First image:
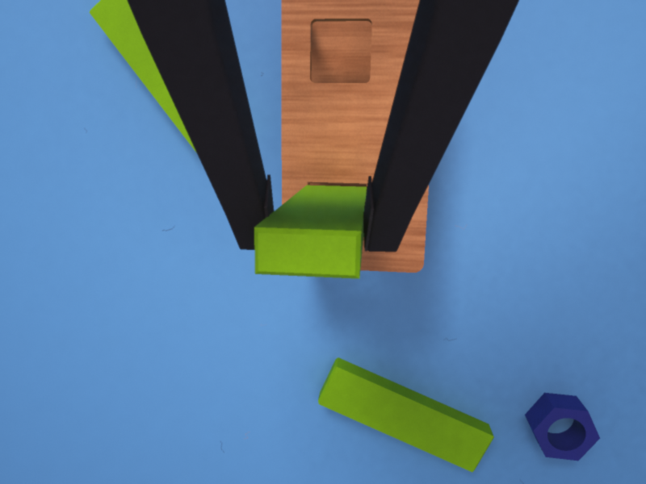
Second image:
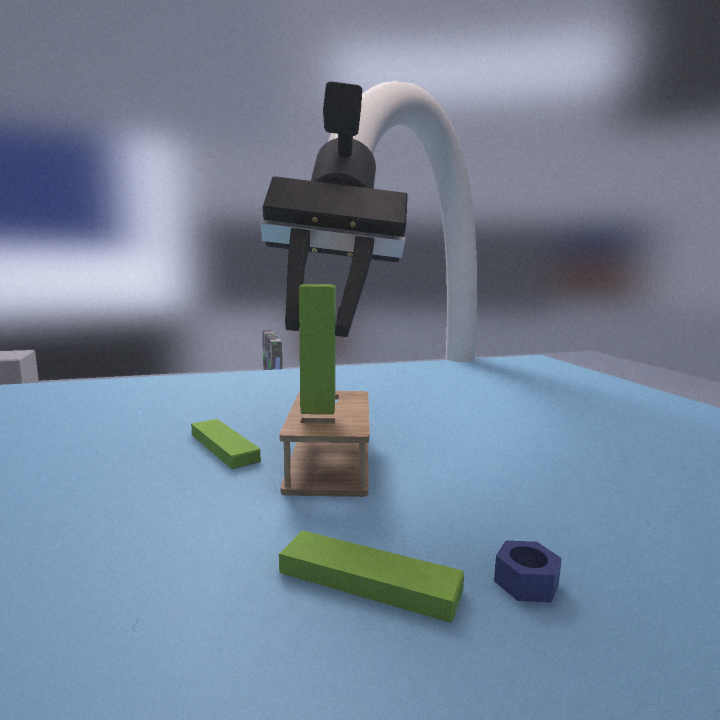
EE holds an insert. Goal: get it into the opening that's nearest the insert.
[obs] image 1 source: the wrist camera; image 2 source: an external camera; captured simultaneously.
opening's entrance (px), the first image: [337, 197]
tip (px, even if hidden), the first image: [336, 199]
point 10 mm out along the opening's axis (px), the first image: [335, 200]
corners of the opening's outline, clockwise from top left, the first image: [308, 183], [367, 184], [366, 211], [308, 209]
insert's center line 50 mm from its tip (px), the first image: [326, 218]
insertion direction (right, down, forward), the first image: [0.10, -0.21, 0.97]
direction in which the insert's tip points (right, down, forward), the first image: [0.11, -0.21, 0.97]
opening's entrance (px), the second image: [317, 420]
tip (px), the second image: [318, 412]
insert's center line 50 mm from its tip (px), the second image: [317, 352]
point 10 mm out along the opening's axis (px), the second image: [317, 409]
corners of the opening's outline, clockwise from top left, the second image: [302, 417], [335, 418], [334, 423], [300, 422]
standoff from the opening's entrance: 7 mm
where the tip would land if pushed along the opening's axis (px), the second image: [318, 420]
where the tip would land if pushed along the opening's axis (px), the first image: [337, 197]
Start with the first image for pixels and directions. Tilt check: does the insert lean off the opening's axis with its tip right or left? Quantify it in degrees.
0°
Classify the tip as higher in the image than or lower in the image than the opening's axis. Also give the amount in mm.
0 mm
